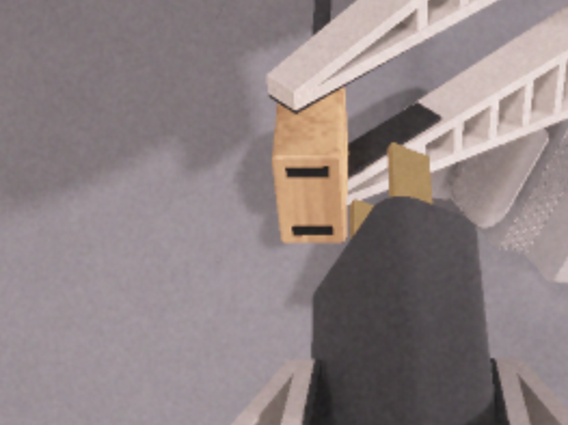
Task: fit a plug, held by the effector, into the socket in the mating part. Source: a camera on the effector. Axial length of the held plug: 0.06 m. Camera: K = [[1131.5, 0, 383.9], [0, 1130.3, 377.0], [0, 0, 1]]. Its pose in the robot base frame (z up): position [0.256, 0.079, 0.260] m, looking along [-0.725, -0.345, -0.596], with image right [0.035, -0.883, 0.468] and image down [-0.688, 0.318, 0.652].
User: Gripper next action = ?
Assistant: Swing the plug's rear end 2° to the near side, pivoting on its tip. Turn it 28° counterclockwise, as seen from its rear end. Shift the plug 12 mm left and 12 mm to the far side. Then guide it straight in.

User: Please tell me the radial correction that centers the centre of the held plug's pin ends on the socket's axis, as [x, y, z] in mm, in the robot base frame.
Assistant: [-12.3, 10.8, -6.4]

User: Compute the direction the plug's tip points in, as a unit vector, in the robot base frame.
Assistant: [0.10, -0.44, -0.89]

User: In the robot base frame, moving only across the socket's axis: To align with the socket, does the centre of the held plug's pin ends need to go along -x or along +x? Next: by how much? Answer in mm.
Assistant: -x, 12 mm

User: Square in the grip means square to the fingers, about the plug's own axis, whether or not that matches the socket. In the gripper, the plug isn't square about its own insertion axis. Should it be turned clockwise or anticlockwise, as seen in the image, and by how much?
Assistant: anticlockwise, 28°

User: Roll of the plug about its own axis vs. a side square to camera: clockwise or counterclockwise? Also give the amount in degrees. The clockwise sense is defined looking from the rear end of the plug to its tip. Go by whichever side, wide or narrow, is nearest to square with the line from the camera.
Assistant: clockwise, 29°

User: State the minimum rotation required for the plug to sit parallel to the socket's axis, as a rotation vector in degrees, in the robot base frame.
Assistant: [-1, 2, -1]

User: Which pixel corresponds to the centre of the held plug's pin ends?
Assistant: (388, 179)

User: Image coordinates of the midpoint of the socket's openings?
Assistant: (310, 202)

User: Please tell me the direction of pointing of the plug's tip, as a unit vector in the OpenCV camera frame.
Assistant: [-0.02, -0.79, 0.61]

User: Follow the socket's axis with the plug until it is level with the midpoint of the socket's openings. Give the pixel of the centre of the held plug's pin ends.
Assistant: (388, 144)

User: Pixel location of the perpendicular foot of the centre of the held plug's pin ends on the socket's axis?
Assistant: (308, 236)
